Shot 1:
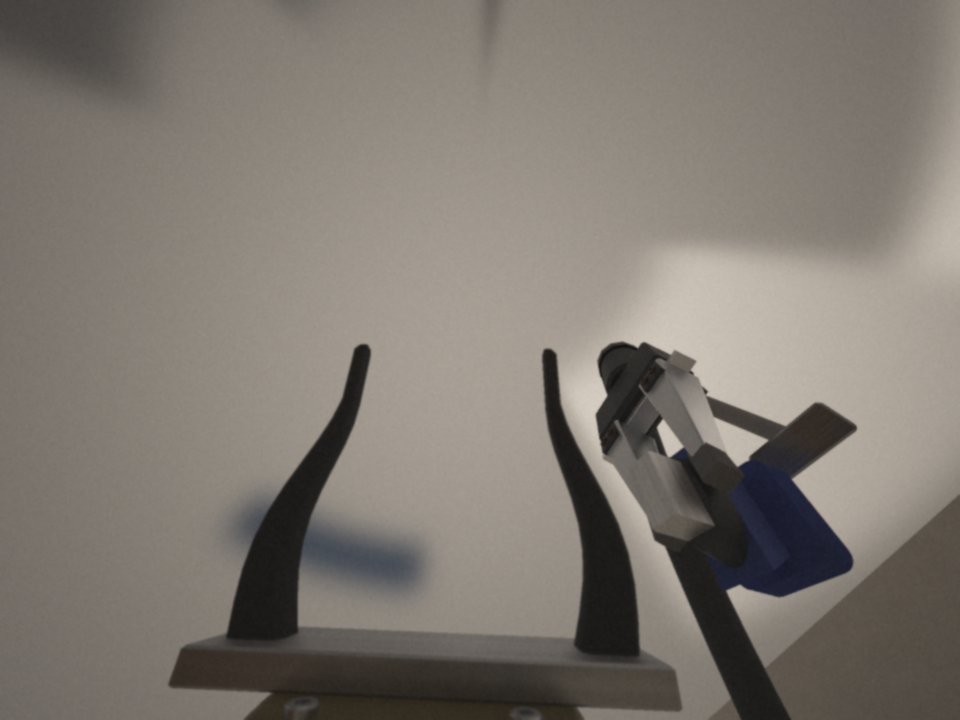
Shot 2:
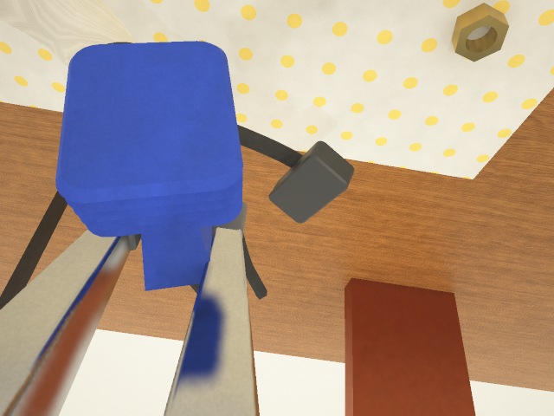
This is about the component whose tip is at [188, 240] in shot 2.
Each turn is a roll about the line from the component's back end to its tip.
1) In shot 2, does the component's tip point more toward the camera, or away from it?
away

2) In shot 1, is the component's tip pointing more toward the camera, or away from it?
toward

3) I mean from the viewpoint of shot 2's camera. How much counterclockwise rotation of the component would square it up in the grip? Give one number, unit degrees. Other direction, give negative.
-15
